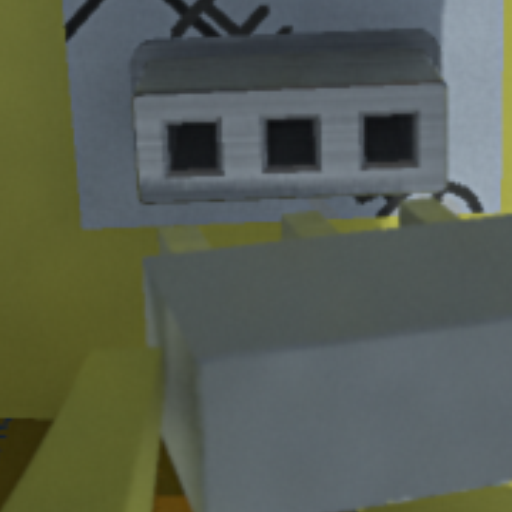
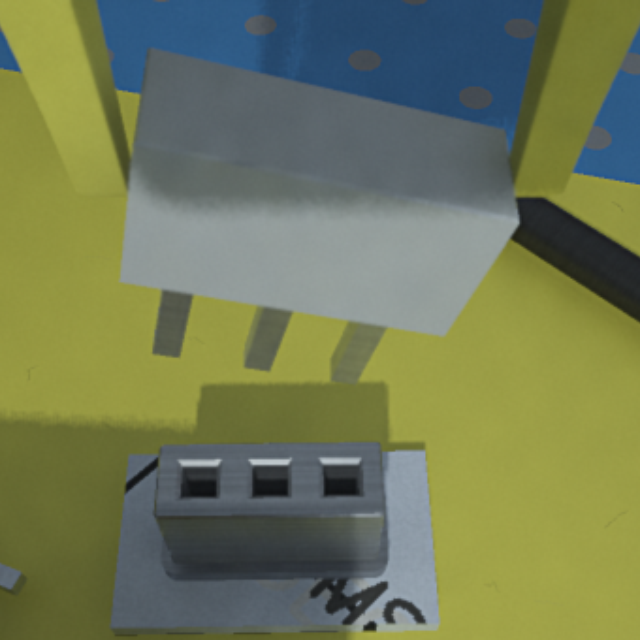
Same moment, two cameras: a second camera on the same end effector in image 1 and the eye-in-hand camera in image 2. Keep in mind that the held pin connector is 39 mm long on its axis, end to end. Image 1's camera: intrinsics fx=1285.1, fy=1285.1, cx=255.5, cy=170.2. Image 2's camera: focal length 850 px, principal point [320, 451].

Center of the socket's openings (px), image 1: [290, 143]
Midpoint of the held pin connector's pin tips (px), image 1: [299, 229]
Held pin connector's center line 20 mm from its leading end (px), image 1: [370, 307]
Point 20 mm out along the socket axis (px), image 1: [295, 194]
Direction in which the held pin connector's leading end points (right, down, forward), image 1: [-0.26, -0.28, 0.92]
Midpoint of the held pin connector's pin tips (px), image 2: [257, 358]
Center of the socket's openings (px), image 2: [269, 478]
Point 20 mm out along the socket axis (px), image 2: [262, 416]
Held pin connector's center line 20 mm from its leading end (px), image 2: [291, 261]
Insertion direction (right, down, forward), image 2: [0.00, 0.49, 0.87]
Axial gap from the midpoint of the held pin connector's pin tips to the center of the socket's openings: 33.6 mm
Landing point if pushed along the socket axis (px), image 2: [269, 474]
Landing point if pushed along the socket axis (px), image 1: [290, 137]
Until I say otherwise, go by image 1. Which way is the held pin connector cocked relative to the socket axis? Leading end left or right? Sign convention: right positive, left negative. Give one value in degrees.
-15
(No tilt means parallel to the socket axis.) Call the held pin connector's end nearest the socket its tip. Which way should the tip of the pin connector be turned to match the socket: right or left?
Right
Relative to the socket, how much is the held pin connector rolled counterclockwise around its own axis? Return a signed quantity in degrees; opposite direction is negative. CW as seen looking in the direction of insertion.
-1
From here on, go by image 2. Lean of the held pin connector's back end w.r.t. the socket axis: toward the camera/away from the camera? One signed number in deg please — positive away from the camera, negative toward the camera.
-2
